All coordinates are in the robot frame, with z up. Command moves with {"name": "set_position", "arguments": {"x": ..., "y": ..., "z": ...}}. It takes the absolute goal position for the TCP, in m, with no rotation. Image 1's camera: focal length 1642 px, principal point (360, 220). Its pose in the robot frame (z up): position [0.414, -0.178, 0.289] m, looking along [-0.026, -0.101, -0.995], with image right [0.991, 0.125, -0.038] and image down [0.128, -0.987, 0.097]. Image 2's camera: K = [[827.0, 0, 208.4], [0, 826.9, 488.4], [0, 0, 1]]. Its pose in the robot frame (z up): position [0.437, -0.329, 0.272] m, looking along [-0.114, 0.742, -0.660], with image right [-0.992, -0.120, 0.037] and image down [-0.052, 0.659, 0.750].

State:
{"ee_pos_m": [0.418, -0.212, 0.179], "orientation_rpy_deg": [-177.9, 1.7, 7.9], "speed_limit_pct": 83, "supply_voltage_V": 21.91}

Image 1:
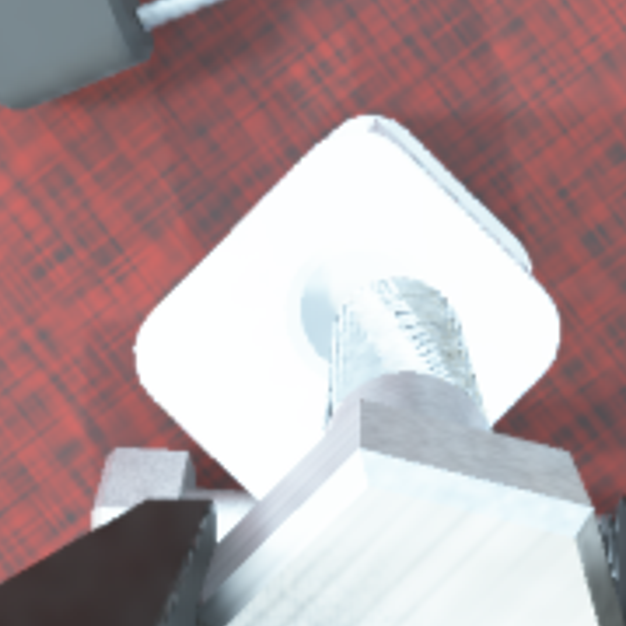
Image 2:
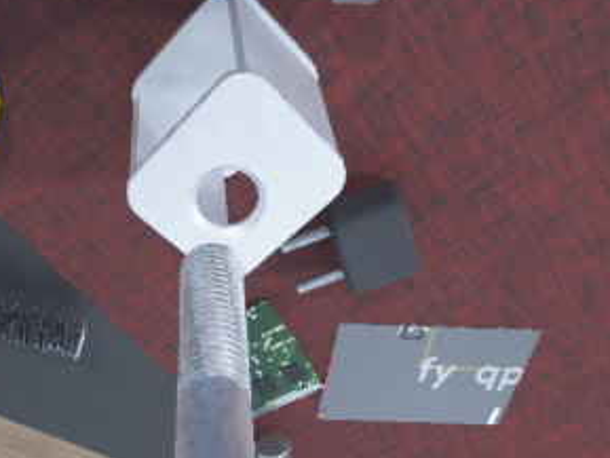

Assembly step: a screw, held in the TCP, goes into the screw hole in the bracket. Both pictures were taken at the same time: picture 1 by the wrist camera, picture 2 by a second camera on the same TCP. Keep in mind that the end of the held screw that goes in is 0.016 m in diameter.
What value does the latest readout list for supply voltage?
21.91 V
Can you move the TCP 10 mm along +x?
{"name": "set_position", "arguments": {"x": 0.428, "y": -0.212, "z": 0.179}}
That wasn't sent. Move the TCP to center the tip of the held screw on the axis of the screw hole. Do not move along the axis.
{"name": "set_position", "arguments": {"x": 0.413, "y": -0.214, "z": 0.179}}
